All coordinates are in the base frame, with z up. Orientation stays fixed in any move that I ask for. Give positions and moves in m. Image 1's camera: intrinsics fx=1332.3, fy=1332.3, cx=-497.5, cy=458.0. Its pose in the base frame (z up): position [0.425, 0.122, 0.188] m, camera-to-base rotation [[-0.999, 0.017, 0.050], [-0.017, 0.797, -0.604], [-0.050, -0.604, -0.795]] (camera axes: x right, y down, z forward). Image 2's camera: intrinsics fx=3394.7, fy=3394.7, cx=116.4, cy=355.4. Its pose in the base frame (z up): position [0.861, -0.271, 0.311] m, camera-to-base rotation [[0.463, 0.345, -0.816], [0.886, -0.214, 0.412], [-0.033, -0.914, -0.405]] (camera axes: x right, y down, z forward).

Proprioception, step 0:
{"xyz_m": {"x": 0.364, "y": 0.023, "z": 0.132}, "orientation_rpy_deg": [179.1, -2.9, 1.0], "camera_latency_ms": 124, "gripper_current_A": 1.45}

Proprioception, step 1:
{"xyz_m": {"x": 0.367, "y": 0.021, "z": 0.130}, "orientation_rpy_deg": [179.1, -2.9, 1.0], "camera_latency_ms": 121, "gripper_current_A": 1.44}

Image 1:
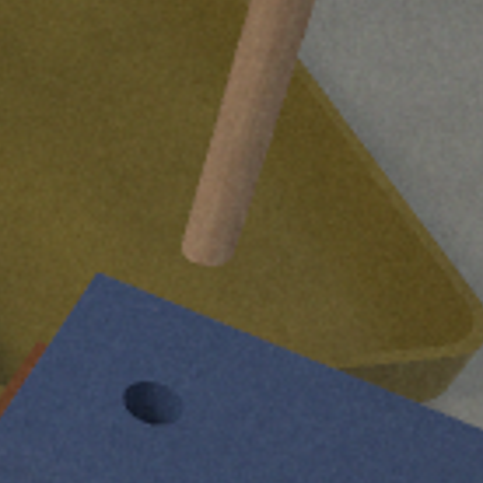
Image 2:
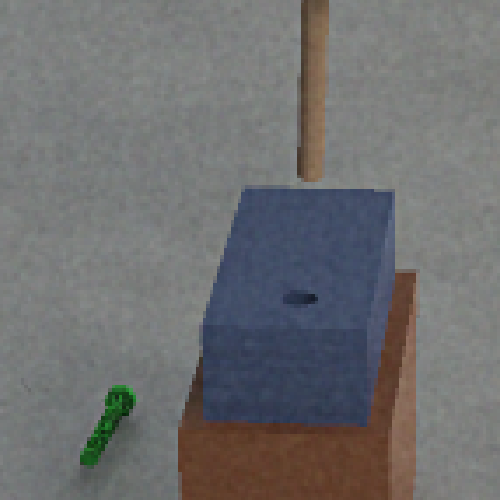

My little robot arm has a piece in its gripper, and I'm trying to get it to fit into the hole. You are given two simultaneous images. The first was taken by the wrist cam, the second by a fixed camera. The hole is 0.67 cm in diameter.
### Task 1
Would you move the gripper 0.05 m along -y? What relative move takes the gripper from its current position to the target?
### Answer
{"x": 0.000, "y": -0.050, "z": 0.000}
